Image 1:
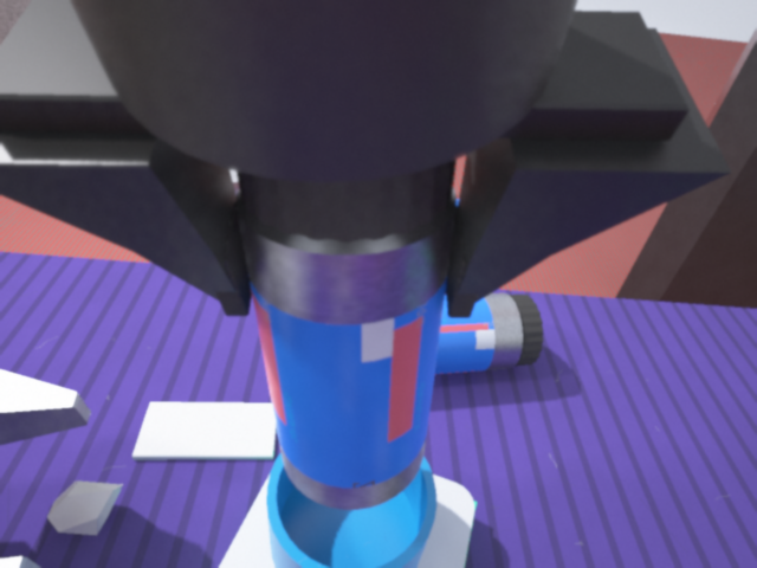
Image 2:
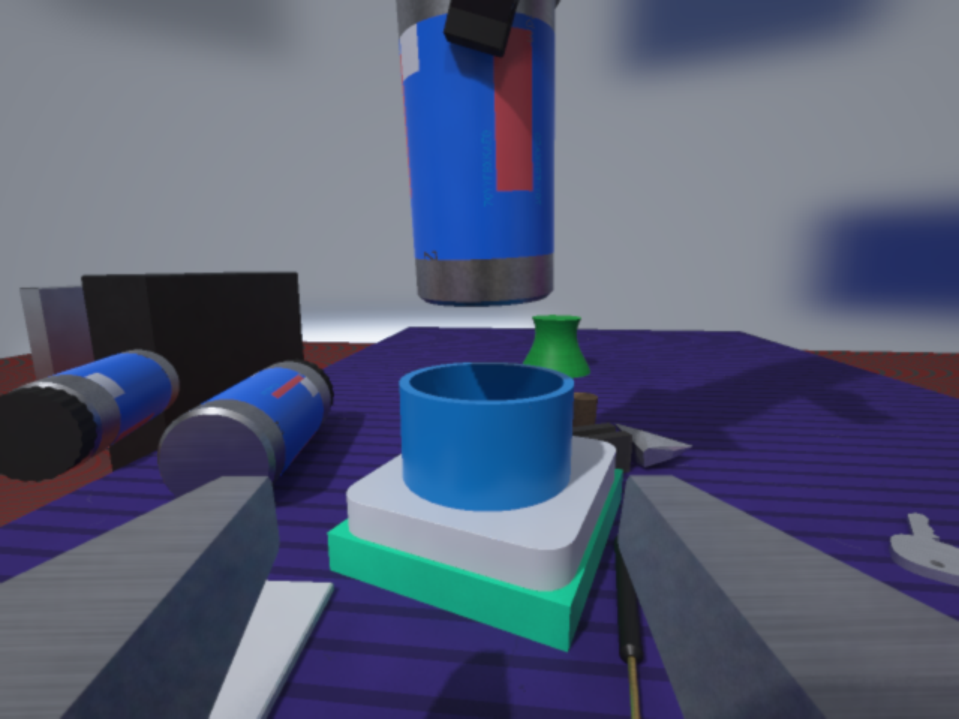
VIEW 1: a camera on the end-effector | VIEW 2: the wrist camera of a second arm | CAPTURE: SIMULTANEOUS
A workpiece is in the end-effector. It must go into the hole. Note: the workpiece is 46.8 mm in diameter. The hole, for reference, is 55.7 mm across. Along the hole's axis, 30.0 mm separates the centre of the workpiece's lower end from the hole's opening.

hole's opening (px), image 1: (353, 489)
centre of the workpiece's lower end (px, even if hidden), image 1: (353, 443)
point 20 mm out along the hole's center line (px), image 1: (356, 460)
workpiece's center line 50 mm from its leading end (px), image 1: (351, 336)
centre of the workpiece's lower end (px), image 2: (485, 296)
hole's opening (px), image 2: (486, 379)
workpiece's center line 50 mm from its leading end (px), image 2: (480, 140)
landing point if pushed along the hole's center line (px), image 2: (485, 380)
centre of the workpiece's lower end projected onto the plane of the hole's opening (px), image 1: (348, 488)

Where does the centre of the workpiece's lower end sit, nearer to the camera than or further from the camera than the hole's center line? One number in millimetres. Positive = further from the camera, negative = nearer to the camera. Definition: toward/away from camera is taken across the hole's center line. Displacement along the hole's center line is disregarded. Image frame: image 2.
-1.8

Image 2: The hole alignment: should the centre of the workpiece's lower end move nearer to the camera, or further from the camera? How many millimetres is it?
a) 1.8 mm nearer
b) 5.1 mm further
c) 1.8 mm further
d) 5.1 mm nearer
c

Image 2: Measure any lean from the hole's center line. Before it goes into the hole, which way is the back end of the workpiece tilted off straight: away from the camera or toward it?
The back end is tilted 5° toward the camera.

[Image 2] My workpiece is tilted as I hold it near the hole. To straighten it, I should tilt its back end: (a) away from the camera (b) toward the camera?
a

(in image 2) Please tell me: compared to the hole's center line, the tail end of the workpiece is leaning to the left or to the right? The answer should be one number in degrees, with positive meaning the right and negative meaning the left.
-2

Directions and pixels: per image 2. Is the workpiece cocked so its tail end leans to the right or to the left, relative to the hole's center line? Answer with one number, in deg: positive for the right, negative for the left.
-2

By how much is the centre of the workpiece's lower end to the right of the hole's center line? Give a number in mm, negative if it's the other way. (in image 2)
-0.4

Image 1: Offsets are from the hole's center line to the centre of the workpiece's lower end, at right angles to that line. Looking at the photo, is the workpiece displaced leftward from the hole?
Yes

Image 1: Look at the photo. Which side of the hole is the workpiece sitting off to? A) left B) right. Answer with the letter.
A
